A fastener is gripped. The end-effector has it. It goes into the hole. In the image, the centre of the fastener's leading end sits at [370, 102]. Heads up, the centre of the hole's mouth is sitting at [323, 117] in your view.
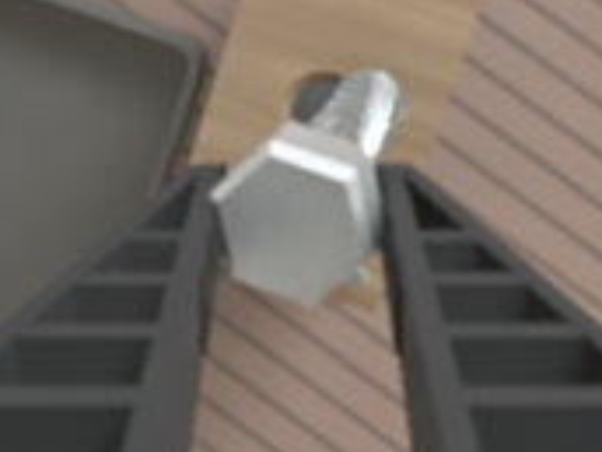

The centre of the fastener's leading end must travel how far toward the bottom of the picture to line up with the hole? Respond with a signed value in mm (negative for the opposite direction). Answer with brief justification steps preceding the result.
Tip at [370, 102], hole at [323, 117]
Gap along the axis ≈ 1.0 mm
Pushed straight in, it lands at [371, 101]
Its miss has a component of 16.0 px toward the top of the picture
Scale that way ≈ 5.64 px/mm
Offset = 16.0 / 5.64 = 2.8 mm
Answer: 2.8
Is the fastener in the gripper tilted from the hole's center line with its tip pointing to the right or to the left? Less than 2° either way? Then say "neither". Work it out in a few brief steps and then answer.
Tip at [370, 102]
50 mm back along its center line: [316, 185]
If it were straight, that would be at [355, 144]
The difference has a component of 39.0 px to the left
At about 7.43 px/mm, that's 39.0 / 7.43 = 5.2 mm
Its rear end leans asin(5.2 / 50) = 6° that way, so its tip points to the right
Answer: right
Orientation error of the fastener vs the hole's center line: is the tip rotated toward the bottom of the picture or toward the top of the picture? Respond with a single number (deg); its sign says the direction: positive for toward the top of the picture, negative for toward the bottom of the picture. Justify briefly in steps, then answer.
Tip at [370, 102]
50 mm back along its center line: [316, 185]
If it were straight, that would be at [355, 144]
The difference has a component of 42.7 px toward the bottom of the picture
At about 7.37 px/mm, that's 42.7 / 7.37 = 5.8 mm
Its rear end leans asin(5.8 / 50) = 7° that way, so its tip points toward the top of the picture
Answer: 7
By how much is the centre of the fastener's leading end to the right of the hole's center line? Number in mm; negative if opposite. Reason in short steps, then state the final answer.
Tip at [370, 102], hole at [323, 117]
Gap along the axis ≈ 1.0 mm
Pushed straight in, it lands at [371, 101]
Its miss has a component of 47.8 px to the right
Scale that way ≈ 5.66 px/mm
Offset = 47.8 / 5.66 = 8.4 mm
Answer: 8.4
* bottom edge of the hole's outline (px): [323, 151]
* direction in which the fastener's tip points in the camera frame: [0.20, -0.21, 0.96]
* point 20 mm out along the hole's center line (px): [313, 132]
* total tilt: 9°
